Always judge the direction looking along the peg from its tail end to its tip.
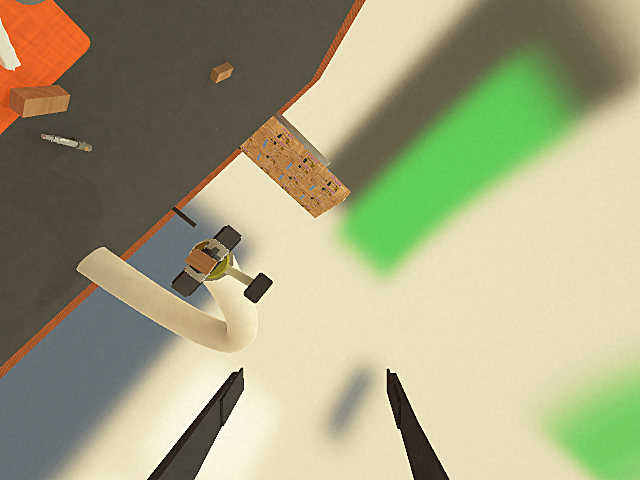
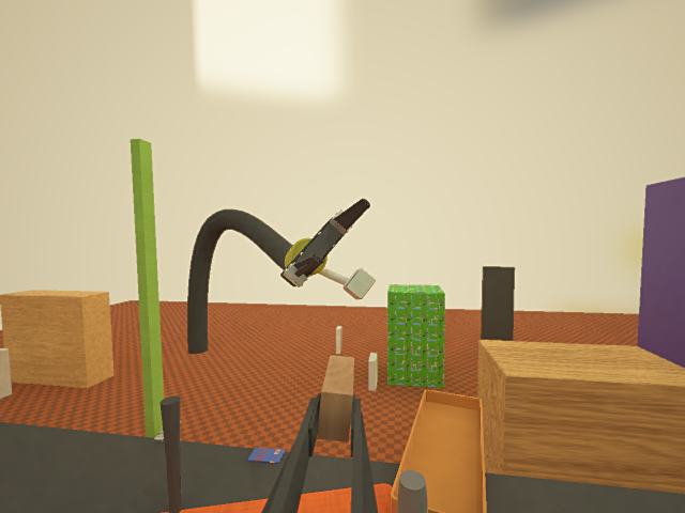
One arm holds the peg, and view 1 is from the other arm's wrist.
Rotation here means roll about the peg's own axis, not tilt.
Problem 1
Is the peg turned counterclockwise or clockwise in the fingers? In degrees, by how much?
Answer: clockwise, 6°
